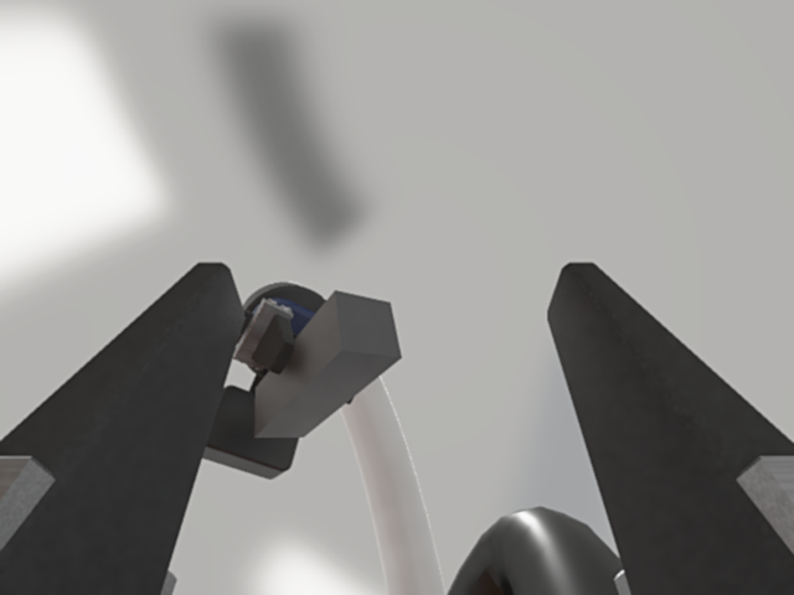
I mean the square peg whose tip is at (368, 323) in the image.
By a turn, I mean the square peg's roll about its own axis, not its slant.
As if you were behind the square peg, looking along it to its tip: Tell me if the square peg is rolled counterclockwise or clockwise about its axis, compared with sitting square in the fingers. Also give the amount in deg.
clockwise, 18°

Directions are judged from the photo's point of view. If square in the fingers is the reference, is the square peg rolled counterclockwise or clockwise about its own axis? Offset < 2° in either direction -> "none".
counterclockwise

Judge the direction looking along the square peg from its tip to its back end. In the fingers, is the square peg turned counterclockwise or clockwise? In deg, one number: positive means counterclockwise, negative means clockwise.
18

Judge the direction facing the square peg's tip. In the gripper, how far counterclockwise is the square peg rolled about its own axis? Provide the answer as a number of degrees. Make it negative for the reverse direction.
18
